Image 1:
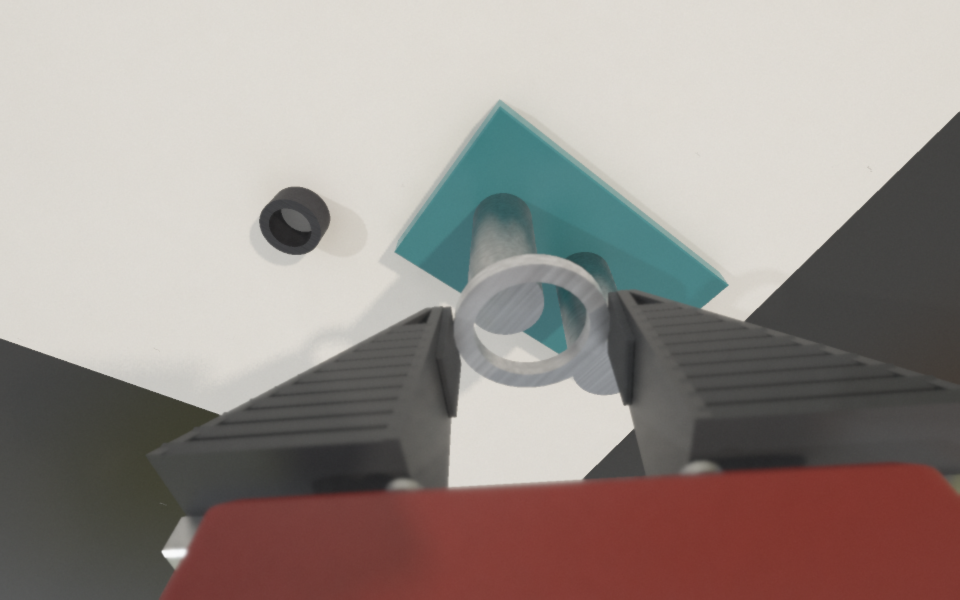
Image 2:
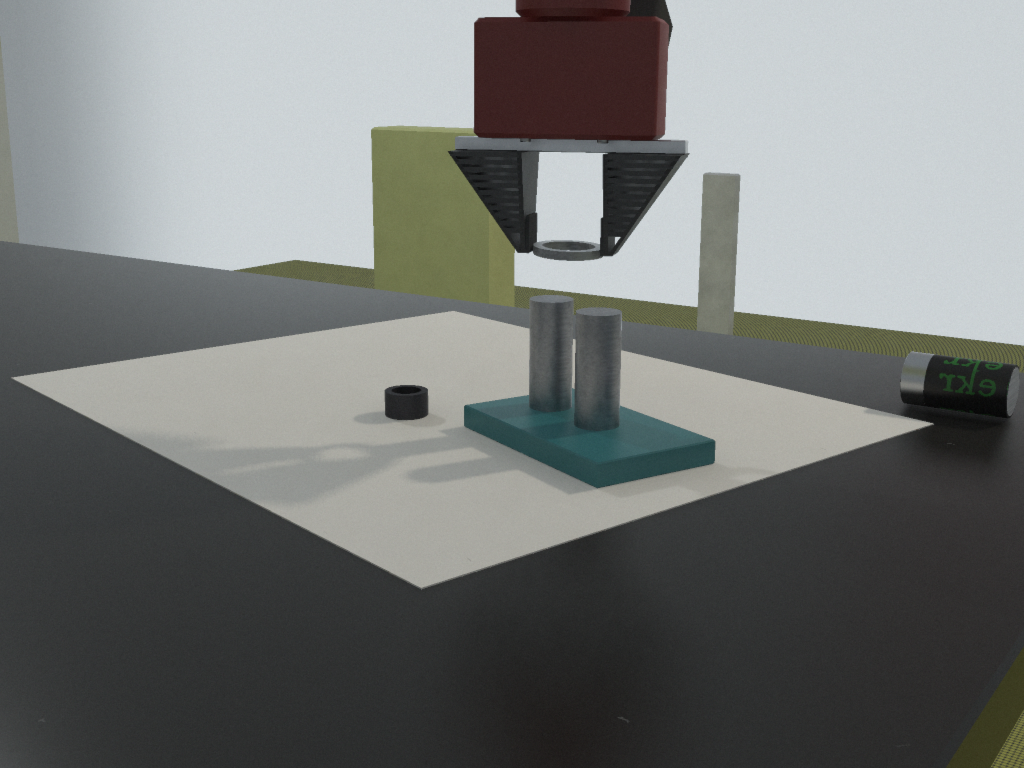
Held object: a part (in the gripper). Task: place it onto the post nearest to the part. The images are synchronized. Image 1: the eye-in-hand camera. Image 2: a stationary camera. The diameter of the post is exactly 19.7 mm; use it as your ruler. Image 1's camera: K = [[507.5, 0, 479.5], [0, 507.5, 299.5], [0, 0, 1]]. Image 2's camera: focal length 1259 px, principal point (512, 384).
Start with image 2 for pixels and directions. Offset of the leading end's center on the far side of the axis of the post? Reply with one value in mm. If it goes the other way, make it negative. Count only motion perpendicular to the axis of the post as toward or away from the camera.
6.8

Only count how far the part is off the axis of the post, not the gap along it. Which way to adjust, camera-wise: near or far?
Near.

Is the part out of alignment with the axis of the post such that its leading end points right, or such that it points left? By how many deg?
left, 1.5 degrees
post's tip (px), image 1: (505, 303)
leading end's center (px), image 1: (529, 319)
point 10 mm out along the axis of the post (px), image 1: (505, 327)
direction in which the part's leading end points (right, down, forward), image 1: [-0.01, -0.57, 0.82]
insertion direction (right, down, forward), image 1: [0.02, -0.55, 0.83]
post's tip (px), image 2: (551, 298)
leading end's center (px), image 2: (568, 254)
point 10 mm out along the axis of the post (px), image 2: (551, 276)
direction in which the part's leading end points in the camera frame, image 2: [-0.03, 0.96, 0.27]
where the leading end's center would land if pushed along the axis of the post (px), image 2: (567, 296)
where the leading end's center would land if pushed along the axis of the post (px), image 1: (525, 274)
